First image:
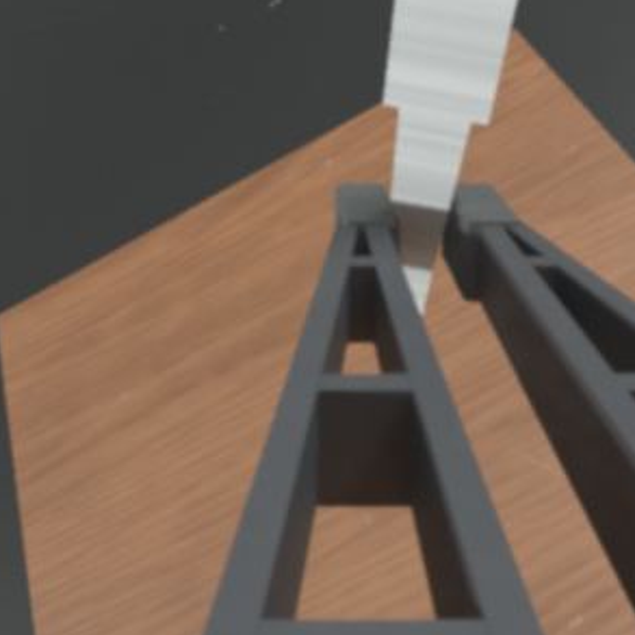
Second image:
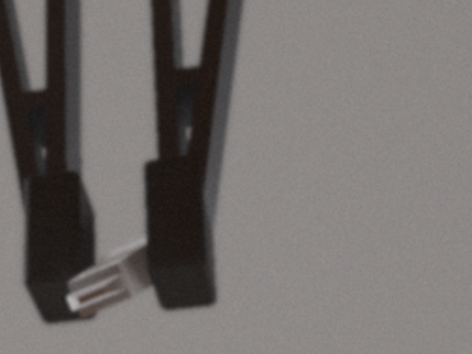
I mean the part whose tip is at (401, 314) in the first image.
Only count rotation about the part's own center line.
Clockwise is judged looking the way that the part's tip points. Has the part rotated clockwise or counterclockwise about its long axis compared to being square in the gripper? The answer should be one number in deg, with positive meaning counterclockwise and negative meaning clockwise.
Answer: -16
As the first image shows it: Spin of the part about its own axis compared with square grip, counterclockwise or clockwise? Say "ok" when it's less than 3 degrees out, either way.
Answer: clockwise
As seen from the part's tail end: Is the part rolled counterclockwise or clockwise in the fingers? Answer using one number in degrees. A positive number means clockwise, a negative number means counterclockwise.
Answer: 16
